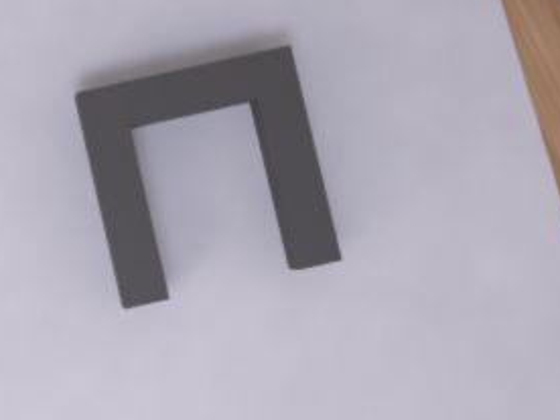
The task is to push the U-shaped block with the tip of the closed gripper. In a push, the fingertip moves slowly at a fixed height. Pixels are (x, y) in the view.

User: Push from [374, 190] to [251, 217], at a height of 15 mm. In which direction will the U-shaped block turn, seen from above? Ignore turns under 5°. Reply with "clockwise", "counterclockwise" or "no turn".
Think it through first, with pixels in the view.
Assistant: In the view, it goes mostly left.
The center of mass is at [200, 157].
The push's line passes below the center of mass.
Pushing left, below the center of mass, turns it clockwise.
Answer: clockwise
